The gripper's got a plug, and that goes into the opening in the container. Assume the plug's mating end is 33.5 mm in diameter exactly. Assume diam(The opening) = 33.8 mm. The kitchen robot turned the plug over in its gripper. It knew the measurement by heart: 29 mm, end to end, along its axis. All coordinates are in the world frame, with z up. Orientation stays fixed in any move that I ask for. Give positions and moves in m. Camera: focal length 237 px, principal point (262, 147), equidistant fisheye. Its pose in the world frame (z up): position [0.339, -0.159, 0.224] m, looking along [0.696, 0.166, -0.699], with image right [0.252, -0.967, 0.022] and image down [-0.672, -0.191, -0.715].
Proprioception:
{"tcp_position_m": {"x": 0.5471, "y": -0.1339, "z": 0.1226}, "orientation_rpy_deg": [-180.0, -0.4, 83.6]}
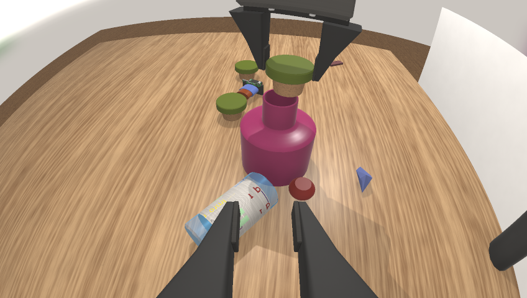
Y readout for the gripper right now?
-0.1339
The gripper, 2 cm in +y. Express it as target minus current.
{"x": 0.0000, "y": 0.0200, "z": 0.0000}
